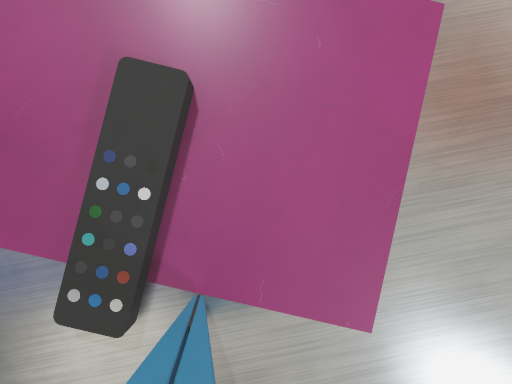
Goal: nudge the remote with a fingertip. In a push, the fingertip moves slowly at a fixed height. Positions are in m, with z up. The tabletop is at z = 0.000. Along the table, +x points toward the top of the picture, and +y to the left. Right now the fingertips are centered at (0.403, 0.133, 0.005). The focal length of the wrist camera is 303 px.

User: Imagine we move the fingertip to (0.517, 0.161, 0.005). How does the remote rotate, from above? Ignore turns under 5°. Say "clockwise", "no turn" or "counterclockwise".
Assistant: counterclockwise
